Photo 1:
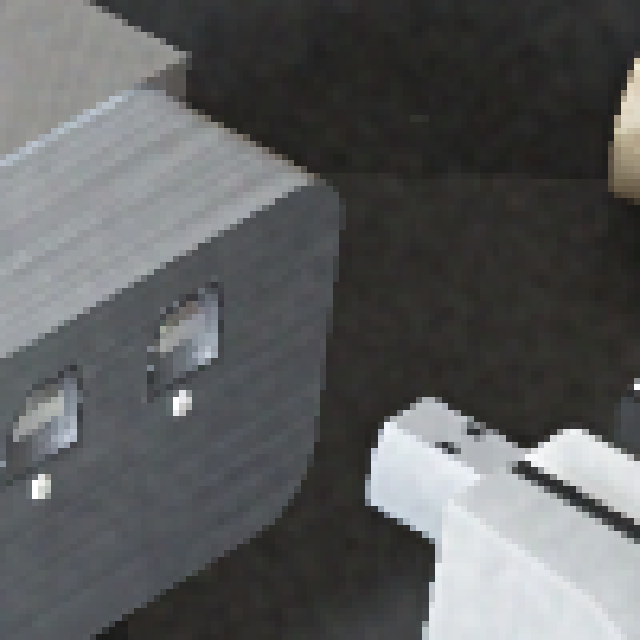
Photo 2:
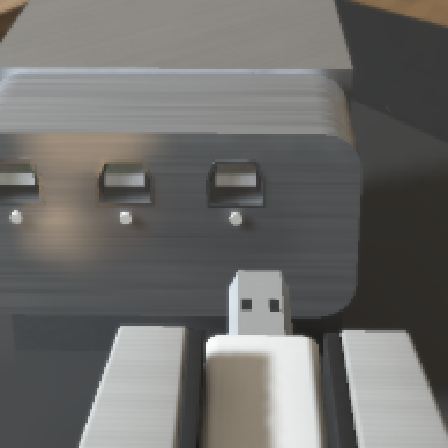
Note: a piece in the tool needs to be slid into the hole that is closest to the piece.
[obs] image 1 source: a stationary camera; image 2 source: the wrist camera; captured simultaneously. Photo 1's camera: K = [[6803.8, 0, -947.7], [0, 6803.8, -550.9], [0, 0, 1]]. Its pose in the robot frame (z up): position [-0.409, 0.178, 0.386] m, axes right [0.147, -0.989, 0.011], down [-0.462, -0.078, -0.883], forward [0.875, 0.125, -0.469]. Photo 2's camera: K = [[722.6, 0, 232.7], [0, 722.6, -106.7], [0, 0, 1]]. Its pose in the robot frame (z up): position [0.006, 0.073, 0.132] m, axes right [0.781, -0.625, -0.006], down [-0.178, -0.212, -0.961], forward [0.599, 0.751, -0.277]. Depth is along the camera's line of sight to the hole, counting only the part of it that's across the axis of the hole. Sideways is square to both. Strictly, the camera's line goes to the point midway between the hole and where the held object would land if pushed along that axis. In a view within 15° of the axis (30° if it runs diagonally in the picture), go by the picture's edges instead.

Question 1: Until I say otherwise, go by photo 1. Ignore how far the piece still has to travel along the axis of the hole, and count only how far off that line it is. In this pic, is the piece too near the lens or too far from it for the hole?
Too far
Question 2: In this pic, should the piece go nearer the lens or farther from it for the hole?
Nearer
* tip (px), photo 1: (400, 444)
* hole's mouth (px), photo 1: (186, 338)
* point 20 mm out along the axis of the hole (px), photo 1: (377, 446)
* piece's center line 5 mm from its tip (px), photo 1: (449, 472)
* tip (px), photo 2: (258, 291)
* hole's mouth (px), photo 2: (235, 183)
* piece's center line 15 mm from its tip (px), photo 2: (261, 398)
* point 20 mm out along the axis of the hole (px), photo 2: (233, 282)
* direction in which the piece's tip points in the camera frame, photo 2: [0.01, -0.28, 0.96]
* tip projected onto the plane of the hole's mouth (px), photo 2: (256, 191)
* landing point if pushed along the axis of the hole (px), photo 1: (210, 337)
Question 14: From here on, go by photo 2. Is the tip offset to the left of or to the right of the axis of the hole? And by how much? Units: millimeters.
right, 3.3 mm
